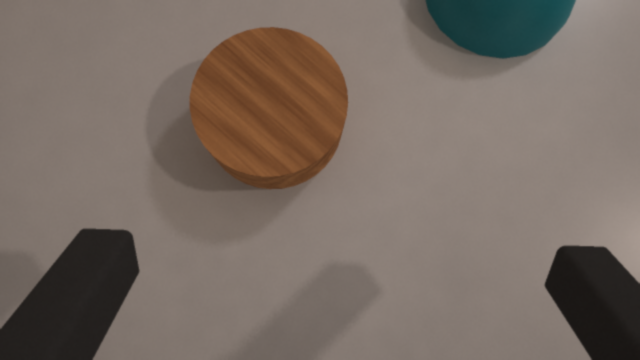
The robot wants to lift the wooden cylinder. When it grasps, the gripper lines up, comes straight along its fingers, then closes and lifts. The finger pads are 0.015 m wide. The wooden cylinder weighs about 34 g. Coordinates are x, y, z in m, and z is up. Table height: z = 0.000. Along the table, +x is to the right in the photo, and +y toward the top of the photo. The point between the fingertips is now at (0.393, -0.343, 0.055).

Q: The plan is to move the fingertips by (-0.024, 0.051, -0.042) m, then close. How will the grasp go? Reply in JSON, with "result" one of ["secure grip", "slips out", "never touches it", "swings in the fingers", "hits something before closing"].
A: {"result": "secure grip"}

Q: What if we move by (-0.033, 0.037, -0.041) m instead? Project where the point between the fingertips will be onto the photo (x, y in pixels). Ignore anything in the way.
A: (241, 158)

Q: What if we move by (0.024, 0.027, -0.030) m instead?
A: (408, 181)
